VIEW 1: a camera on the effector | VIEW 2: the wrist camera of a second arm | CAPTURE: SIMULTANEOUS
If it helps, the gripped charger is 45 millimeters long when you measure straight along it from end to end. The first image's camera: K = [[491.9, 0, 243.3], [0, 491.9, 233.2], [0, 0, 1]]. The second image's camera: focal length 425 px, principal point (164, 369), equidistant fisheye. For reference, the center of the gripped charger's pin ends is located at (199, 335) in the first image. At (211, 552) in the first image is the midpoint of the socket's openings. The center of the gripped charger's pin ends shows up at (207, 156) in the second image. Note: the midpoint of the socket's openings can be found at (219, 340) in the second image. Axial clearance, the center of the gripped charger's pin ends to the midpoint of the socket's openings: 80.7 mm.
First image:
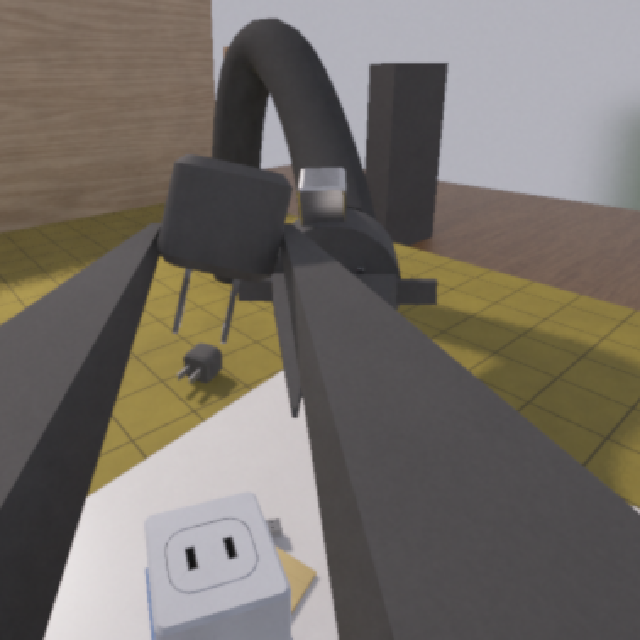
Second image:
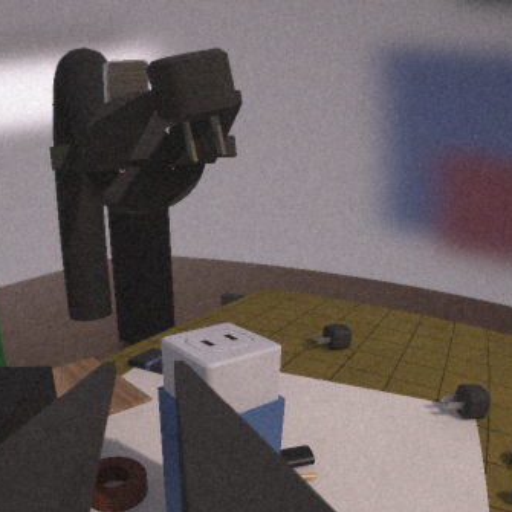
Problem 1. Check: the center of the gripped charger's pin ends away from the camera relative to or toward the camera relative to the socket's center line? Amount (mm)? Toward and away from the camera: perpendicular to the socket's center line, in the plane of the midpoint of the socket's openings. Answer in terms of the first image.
Toward, 5.5 mm
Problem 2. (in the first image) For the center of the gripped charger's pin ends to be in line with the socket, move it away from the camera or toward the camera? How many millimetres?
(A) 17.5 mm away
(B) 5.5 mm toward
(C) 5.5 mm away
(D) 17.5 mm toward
C
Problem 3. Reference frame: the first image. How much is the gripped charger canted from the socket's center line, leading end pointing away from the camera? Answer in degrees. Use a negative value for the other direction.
-12
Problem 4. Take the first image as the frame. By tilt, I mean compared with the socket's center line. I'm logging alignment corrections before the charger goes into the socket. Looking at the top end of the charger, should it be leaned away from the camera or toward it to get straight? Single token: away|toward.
toward
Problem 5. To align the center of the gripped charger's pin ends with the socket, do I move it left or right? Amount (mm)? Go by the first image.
Left, 0.4 mm
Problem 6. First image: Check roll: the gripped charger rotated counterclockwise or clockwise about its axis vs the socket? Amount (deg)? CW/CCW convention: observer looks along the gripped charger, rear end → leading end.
Clockwise, 15°
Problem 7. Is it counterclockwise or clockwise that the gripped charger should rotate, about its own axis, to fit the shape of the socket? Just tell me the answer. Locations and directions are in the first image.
Counterclockwise
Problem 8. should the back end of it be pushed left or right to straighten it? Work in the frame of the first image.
left
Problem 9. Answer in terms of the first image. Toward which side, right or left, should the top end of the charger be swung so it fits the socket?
left
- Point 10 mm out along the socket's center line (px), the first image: (209, 528)
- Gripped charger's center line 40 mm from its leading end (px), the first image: (231, 185)
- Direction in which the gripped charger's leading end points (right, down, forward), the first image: [-0.21, 0.98, 0.06]
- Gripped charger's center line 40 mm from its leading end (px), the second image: (187, 65)
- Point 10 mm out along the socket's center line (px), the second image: (219, 318)
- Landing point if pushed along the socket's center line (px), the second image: (213, 336)
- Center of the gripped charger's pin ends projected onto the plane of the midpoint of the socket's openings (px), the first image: (213, 568)
